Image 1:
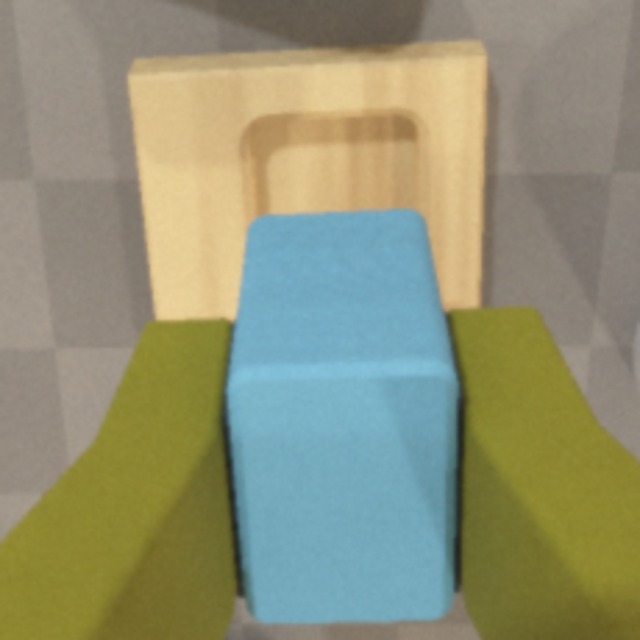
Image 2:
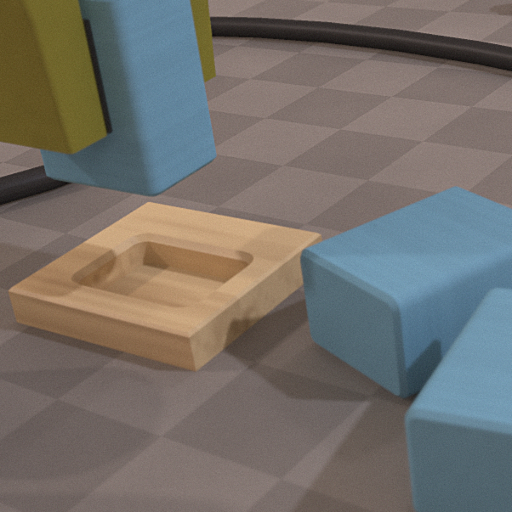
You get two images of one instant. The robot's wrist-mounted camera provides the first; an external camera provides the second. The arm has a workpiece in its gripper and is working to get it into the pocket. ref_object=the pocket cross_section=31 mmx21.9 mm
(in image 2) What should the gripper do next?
Move the workpiece 1.8 mm right and 2.0 mm to the near side. Then guide it straight in.
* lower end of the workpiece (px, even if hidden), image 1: (339, 325)
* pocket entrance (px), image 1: (337, 234)
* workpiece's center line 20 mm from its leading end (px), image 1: (342, 409)
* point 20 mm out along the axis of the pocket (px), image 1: (339, 298)
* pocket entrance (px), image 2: (162, 268)
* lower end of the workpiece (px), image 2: (132, 169)
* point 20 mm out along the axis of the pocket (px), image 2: (143, 179)
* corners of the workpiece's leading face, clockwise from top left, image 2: (49, 178), (112, 143), (215, 159), (154, 197)
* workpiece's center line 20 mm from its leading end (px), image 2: (111, 72)
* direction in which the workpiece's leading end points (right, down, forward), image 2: [0.11, 0.86, 0.50]
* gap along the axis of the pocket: 21.8 mm
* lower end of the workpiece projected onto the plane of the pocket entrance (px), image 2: (152, 265)
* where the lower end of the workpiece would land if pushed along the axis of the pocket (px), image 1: (337, 252)
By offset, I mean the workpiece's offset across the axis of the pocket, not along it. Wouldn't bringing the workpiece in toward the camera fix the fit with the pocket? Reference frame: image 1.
Yes
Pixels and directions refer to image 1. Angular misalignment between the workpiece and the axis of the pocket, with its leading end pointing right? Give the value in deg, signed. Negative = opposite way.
0
